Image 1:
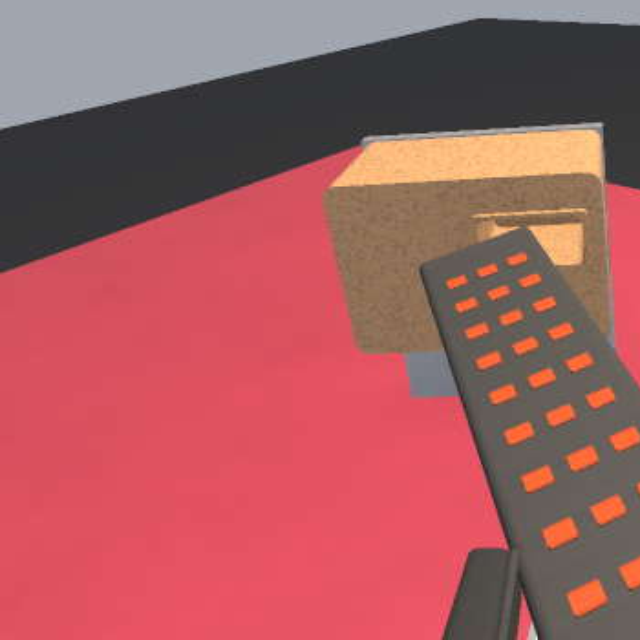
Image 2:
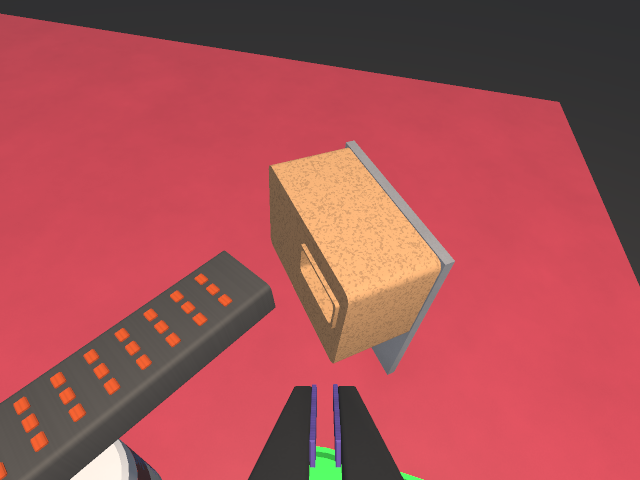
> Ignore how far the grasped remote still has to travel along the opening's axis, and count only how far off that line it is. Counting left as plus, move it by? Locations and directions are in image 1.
-12.7 mm
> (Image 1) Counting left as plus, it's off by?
12.7 mm
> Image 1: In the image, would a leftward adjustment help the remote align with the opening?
No
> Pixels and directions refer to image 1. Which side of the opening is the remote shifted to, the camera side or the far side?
The camera side, 2.5 mm.
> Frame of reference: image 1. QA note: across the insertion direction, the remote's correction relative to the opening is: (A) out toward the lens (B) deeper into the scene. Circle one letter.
B
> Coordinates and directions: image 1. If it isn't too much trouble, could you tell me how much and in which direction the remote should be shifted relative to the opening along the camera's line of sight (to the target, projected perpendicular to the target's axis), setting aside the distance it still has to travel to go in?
2.5 mm away from the camera
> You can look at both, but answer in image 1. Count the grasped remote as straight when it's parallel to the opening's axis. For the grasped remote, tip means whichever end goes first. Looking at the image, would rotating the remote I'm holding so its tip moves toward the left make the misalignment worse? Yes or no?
Yes
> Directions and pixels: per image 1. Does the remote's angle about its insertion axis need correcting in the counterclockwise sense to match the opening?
No.
